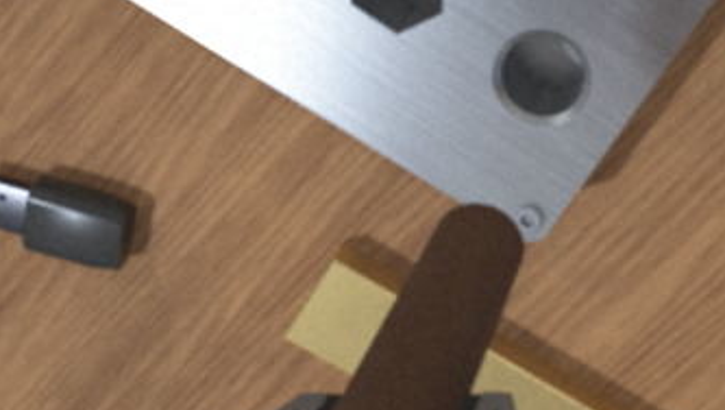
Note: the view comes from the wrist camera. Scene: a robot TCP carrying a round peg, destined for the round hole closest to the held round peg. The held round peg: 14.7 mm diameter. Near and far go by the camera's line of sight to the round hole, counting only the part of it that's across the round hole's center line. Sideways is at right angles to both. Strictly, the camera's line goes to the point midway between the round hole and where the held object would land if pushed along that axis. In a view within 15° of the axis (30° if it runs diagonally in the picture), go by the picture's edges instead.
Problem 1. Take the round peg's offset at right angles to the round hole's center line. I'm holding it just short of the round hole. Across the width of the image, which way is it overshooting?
To the left.
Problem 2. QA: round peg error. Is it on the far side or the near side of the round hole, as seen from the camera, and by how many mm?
Far side, 6 mm
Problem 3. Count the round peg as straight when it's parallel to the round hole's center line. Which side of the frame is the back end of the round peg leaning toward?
Left
